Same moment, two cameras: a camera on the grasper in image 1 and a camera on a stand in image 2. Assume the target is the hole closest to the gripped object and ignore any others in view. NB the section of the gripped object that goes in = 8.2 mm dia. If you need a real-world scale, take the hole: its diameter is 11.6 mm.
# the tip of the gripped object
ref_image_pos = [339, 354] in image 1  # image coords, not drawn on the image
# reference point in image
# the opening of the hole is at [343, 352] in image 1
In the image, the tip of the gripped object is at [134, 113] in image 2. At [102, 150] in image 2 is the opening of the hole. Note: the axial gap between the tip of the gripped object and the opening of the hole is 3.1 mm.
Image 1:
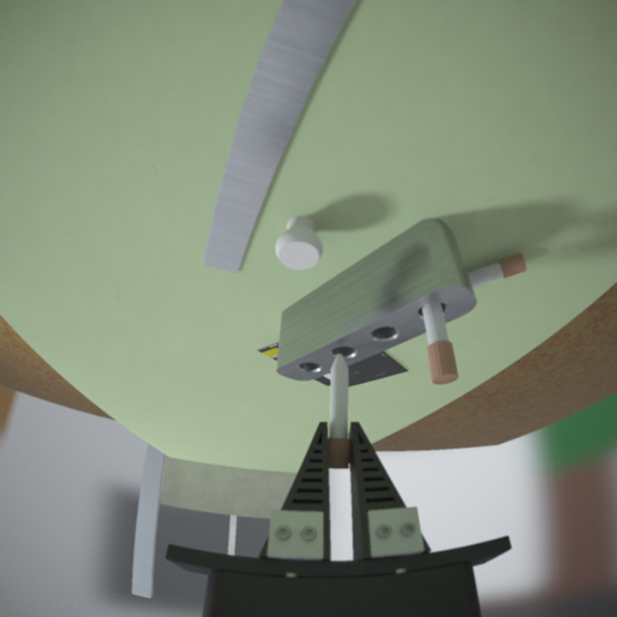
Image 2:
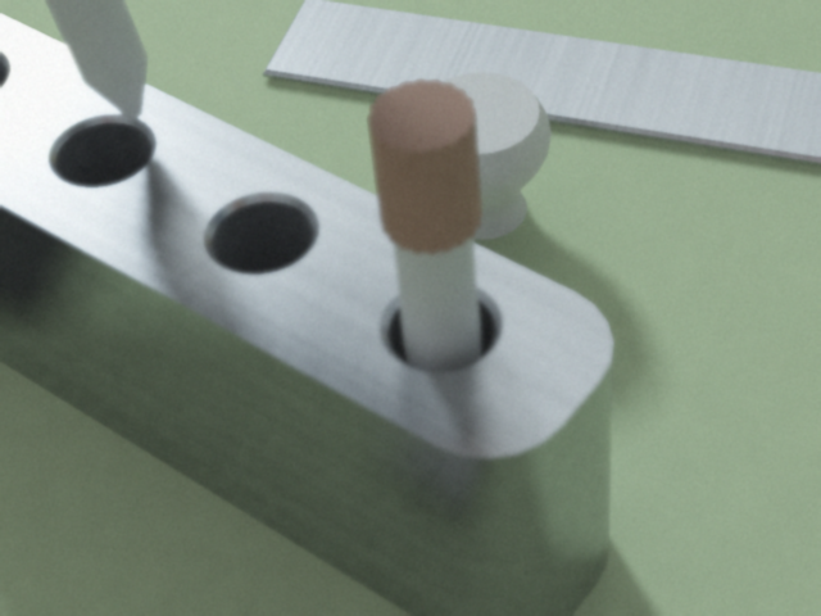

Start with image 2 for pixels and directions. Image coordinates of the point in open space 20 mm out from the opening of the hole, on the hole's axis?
[64, 17]

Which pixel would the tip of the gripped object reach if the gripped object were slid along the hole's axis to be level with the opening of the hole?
[139, 133]

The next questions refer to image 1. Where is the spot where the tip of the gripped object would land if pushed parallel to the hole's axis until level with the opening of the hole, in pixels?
[339, 348]

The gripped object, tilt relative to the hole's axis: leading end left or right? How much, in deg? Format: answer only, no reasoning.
right, 1°

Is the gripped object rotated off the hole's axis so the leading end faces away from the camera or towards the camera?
towards

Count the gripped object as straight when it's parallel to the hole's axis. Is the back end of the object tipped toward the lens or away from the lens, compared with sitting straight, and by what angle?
Away from the lens, 7°

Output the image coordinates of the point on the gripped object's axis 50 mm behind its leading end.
[337, 461]

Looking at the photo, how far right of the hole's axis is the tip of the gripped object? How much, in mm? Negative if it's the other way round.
-1.9

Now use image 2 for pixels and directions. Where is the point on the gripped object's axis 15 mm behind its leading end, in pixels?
[91, 15]

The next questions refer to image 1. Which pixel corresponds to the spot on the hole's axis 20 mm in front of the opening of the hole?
[344, 391]

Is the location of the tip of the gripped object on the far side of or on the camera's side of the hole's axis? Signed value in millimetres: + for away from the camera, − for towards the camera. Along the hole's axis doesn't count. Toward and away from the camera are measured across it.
-4.6

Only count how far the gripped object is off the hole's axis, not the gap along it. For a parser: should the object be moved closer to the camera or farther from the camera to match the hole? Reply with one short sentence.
It should be moved farther from the camera.

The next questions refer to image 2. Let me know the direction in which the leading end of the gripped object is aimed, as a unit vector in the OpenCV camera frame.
[0.20, 0.66, 0.73]
